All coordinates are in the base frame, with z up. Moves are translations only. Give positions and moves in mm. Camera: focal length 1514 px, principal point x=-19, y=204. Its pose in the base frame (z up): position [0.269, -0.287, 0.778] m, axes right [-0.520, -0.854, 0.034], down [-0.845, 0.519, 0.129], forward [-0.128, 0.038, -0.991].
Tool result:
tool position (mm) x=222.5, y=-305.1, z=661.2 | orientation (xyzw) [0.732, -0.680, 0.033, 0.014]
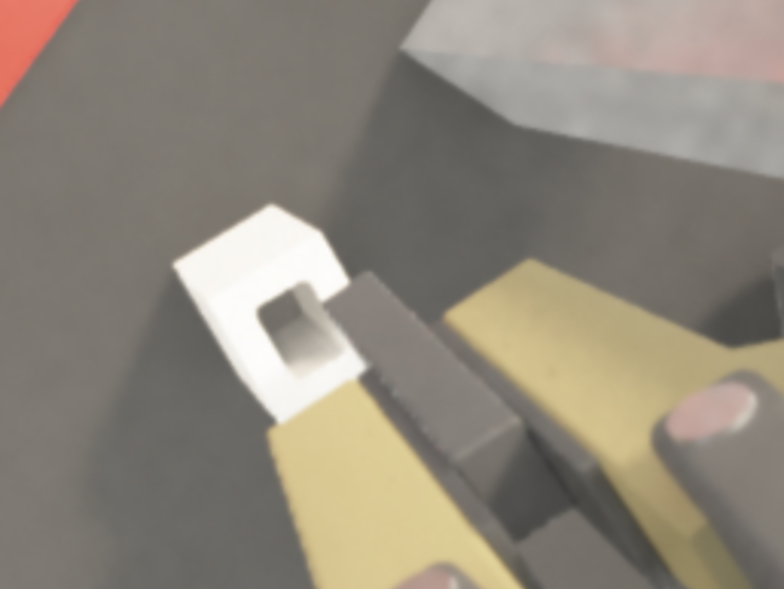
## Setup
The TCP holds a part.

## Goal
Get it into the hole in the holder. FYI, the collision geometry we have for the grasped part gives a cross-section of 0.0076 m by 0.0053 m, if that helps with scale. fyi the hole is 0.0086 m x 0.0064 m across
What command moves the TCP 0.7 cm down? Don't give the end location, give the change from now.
x=0.0, y=0.0, z=-7.0
